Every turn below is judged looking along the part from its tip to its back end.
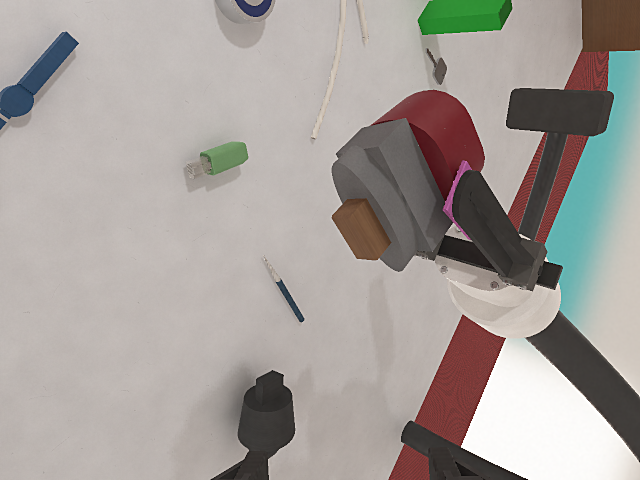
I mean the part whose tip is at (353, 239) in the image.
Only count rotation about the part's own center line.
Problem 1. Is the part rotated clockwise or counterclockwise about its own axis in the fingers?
counterclockwise
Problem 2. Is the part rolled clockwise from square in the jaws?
no
